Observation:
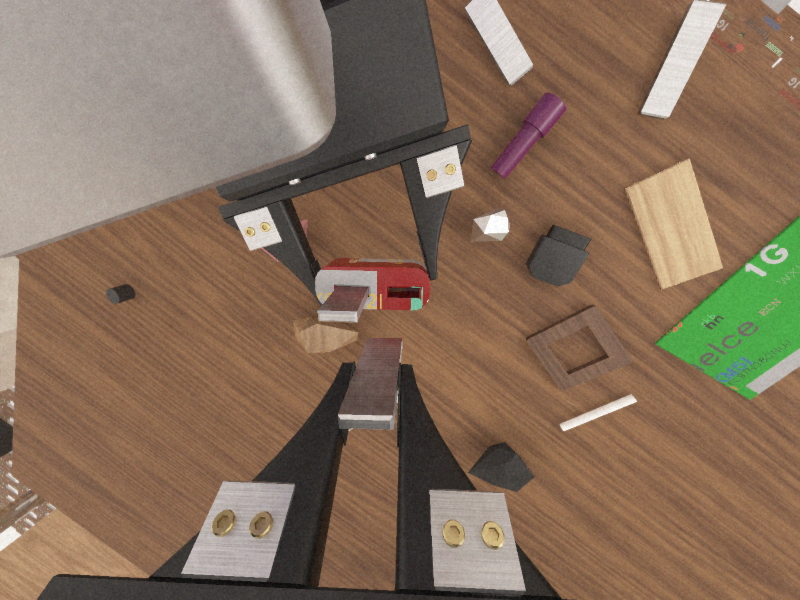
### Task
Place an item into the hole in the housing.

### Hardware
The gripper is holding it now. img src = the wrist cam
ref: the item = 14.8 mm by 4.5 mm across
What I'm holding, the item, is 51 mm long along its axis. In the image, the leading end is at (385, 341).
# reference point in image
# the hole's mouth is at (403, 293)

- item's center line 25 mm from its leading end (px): (377, 372)
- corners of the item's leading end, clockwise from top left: (369, 338), (400, 339), (400, 344), (370, 344)
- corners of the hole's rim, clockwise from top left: (387, 287), (419, 288), (419, 298), (387, 298)
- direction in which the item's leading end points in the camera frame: [0.07, -0.29, 0.95]
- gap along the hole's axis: 19.8 mm
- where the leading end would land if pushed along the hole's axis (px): (387, 323)
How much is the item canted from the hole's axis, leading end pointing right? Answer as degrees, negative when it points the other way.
+2
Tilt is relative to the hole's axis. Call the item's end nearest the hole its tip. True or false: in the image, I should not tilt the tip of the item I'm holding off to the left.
False
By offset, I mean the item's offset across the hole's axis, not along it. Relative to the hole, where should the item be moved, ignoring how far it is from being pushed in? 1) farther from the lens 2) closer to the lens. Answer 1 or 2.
2
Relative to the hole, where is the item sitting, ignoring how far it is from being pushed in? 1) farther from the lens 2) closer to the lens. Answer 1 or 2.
1
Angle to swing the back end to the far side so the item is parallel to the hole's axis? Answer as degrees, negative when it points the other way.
+1
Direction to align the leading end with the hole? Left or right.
right
